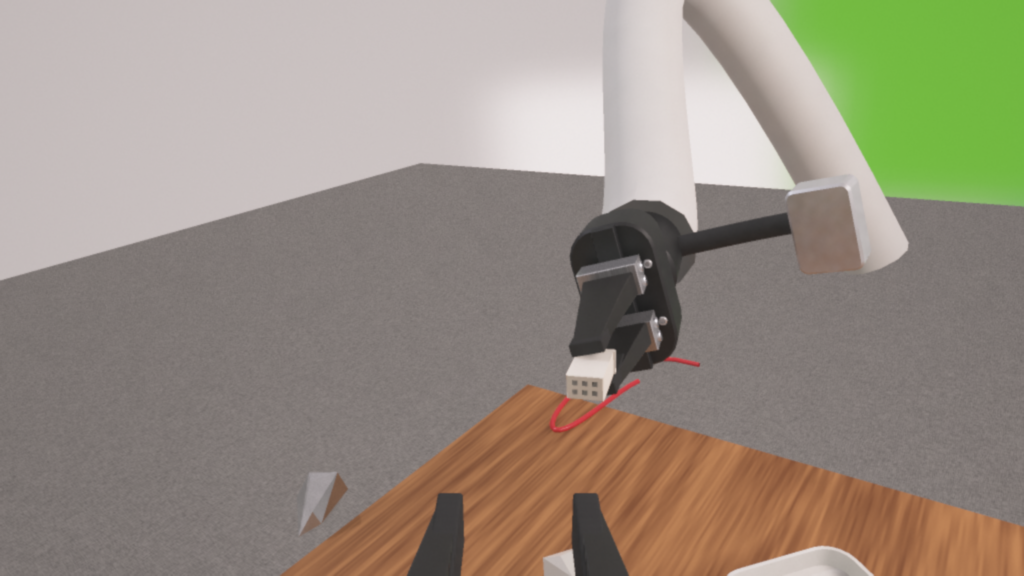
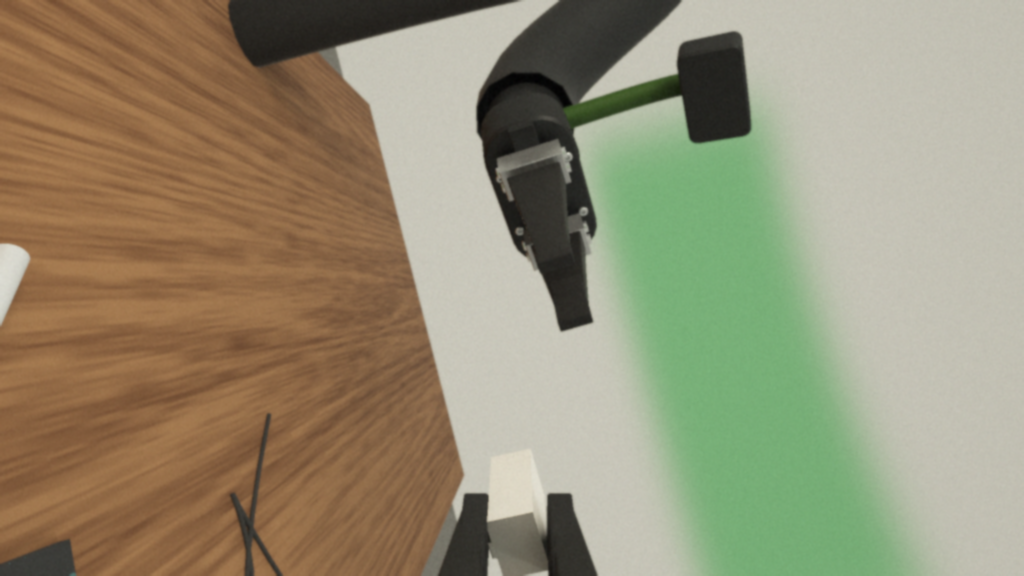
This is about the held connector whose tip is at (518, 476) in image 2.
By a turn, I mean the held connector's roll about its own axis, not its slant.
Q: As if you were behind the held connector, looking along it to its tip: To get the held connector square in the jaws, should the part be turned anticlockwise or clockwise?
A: clockwise
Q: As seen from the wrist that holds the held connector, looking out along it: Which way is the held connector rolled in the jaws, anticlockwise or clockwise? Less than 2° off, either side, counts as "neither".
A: anticlockwise
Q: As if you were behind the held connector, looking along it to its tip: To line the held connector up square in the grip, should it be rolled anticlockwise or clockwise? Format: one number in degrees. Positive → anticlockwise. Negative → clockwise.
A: -15
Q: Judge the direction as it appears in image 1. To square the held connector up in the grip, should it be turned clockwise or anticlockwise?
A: anticlockwise
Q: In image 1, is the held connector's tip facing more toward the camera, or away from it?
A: toward
